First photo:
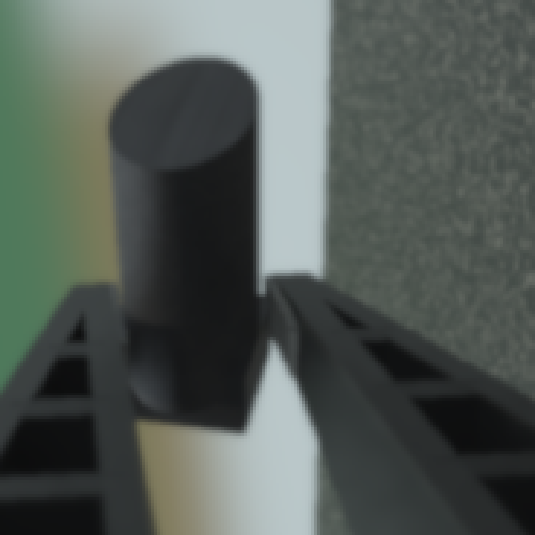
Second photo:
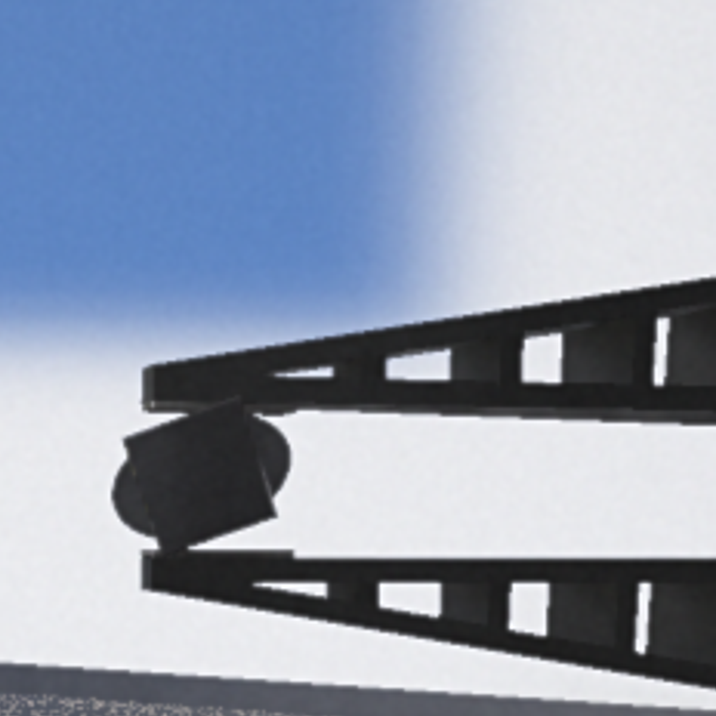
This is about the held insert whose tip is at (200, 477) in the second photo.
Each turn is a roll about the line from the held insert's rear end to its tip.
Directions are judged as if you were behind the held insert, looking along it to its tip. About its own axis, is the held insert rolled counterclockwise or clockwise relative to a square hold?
Clockwise
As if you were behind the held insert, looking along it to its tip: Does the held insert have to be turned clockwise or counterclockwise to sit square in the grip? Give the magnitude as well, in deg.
Counterclockwise, 19°
